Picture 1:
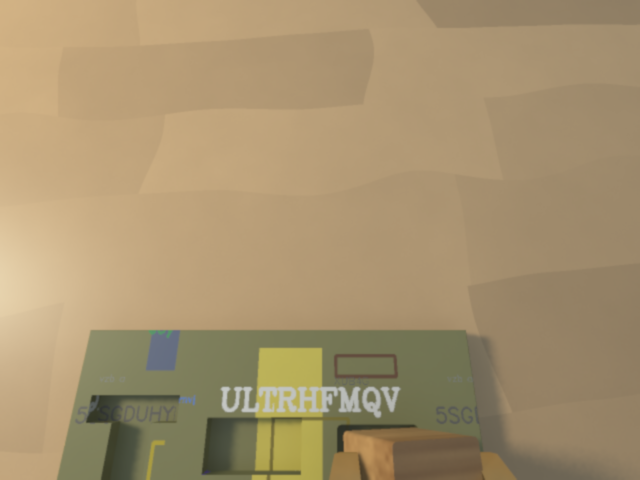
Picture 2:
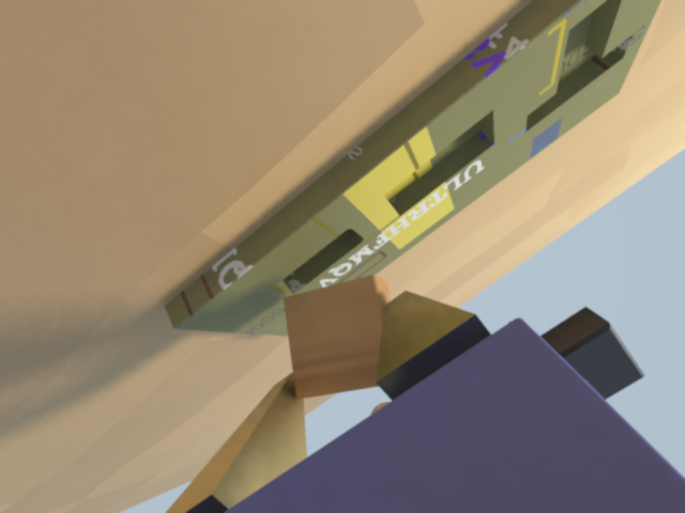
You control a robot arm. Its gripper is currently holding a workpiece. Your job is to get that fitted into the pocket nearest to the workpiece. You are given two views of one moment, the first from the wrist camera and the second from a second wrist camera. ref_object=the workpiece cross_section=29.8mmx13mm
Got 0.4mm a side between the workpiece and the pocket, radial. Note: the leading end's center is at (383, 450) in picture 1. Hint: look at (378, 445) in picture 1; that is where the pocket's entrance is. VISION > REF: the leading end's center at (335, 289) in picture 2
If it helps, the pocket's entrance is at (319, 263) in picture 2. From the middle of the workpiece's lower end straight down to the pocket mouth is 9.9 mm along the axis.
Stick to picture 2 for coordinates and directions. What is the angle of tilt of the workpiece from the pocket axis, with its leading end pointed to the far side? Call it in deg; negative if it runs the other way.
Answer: -7
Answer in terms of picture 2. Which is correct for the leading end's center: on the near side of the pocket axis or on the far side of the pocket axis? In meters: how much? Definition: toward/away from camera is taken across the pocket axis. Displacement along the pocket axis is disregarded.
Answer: 0.000 m
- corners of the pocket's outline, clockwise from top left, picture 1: (336, 424), (418, 424), (422, 467), (337, 467)
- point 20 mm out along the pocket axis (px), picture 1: (388, 456)
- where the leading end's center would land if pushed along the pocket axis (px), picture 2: (319, 263)
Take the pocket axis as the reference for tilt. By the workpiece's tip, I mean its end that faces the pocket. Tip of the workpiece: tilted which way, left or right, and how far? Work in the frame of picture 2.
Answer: 22° to the right
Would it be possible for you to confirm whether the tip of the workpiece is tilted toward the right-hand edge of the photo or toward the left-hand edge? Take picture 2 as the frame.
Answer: It is tilted toward the right-hand edge.
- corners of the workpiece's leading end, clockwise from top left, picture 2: (281, 298), (375, 273), (387, 280), (301, 302)
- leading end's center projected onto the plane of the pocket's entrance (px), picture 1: (378, 445)
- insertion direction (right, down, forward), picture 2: [-0.50, -0.77, 0.40]
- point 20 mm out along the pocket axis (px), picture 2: (352, 317)
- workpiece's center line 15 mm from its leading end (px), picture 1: (409, 457)
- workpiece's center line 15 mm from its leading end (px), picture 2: (343, 339)
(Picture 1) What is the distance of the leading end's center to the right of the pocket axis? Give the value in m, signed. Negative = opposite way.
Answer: 0.000
